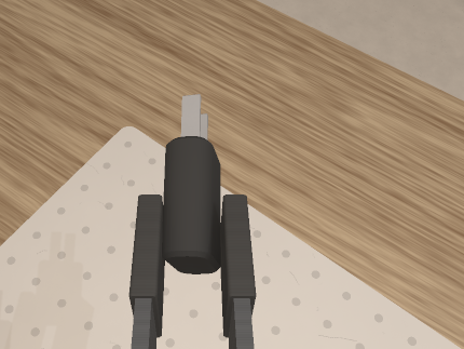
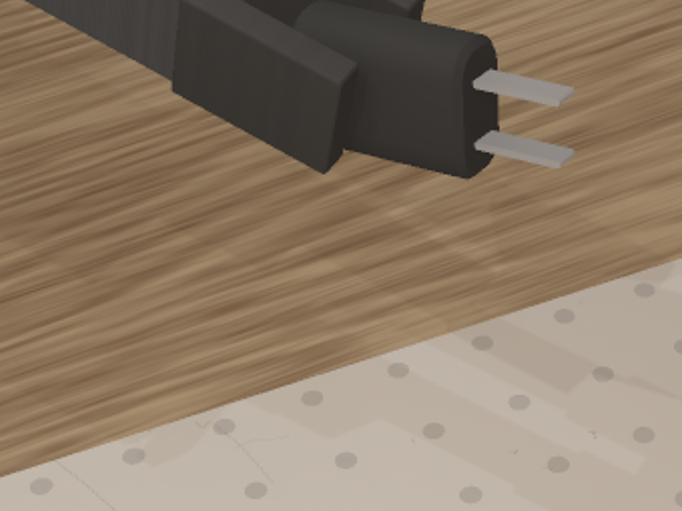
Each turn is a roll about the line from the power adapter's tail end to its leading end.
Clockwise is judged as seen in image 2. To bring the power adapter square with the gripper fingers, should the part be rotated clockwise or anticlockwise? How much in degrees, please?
Anticlockwise, 13°
